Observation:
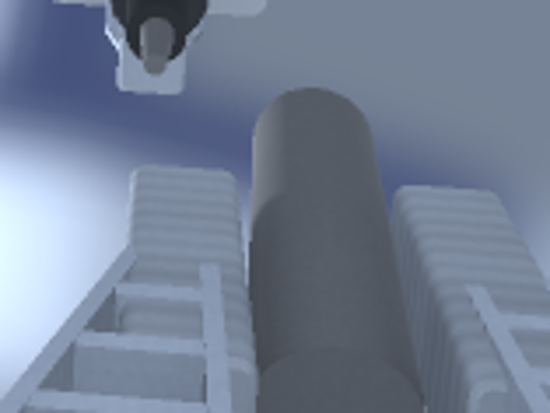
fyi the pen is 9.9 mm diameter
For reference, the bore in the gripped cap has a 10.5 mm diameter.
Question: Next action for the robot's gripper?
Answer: Tilt the gripped cap's rear end 5° to the right, pivoting on its leading end. Move the gripped cap 18 mm to the left and 2 mm toward the viewer. Then guide it straight on.

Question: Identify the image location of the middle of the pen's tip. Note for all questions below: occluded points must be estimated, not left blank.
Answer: (155, 64)

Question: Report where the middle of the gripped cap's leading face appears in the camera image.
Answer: (312, 142)

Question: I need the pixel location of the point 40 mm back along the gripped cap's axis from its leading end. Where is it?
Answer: (333, 405)

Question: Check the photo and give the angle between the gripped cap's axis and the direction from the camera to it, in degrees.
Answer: 28°

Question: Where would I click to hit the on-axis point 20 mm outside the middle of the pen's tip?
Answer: (151, 136)

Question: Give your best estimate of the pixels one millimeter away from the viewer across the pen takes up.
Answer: 7.2

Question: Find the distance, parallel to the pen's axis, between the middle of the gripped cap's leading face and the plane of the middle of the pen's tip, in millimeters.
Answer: 20 mm

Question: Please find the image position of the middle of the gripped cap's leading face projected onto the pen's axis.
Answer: (151, 137)

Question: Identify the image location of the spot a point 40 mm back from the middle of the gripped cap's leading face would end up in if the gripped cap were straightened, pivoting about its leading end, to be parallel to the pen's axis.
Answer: (380, 399)

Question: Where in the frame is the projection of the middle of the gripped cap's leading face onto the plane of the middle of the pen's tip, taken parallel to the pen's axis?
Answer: (293, 68)
